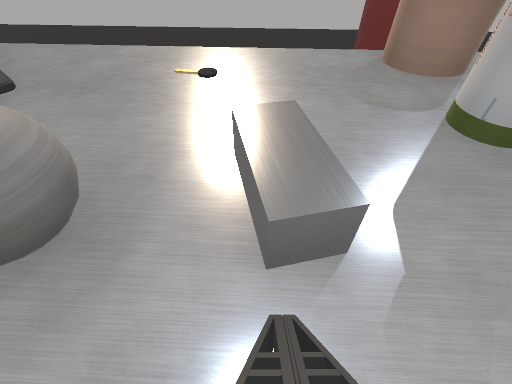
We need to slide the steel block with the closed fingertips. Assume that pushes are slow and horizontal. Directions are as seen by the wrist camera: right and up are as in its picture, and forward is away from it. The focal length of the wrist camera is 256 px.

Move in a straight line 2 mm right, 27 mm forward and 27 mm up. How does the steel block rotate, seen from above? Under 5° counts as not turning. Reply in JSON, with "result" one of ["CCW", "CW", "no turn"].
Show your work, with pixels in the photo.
The push goes from (282, 329) to (281, 242).
In the photo, it goes mostly up.
The center of mass is at (282, 171). Projected to the push's height, it's at (281, 187).
The push's line passes through the center of mass.
Pushing up, through the center of mass, slides it with almost no turn.
Answer: {"result": "no turn"}
